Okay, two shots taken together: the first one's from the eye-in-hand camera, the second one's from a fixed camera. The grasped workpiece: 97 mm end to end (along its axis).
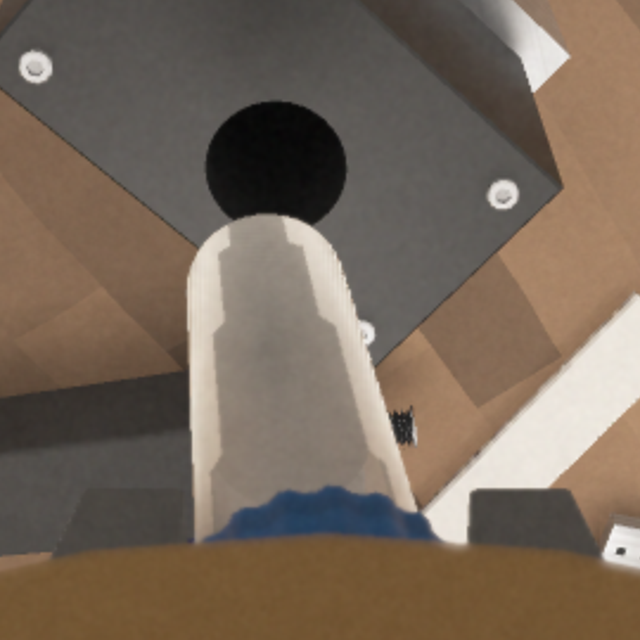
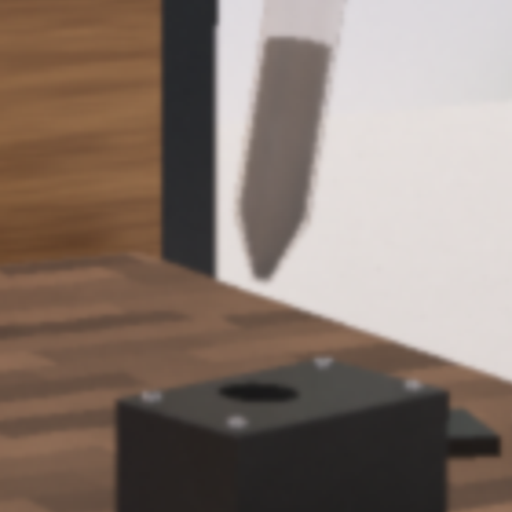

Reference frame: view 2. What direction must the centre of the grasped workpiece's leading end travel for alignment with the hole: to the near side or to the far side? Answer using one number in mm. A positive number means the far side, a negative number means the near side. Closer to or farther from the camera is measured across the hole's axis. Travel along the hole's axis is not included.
-1.6
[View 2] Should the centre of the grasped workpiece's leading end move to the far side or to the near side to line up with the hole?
Near side
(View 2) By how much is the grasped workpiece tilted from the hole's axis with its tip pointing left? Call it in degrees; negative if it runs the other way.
7.9
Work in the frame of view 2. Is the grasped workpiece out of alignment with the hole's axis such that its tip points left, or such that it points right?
Left
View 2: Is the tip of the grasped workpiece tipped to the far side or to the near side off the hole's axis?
Far side
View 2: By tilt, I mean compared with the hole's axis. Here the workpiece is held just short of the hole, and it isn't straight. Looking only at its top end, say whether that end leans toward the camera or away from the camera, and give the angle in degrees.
Toward the camera, 4.2°
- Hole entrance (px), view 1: [276, 169]
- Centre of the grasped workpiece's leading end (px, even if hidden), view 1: [259, 251]
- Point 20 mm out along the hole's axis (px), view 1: [274, 235]
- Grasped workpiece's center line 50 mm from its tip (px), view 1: [287, 416]
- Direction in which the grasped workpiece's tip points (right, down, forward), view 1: [-0.08, -0.42, 0.91]
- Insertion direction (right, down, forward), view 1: [-0.02, -0.54, 0.84]
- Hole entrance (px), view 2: [258, 392]
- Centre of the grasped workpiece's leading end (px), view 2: [261, 281]
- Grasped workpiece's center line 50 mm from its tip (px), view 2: [295, 60]
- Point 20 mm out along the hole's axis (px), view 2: [259, 303]
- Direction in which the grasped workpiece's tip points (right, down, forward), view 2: [-0.10, 0.97, 0.22]
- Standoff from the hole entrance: 24.6 mm
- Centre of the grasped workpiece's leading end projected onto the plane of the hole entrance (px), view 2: [260, 391]
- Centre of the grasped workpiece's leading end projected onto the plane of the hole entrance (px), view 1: [262, 167]
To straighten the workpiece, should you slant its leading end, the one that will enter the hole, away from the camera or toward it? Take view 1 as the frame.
toward
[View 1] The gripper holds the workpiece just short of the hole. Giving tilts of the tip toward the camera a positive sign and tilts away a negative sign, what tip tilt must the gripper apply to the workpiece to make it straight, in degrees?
+8.2°
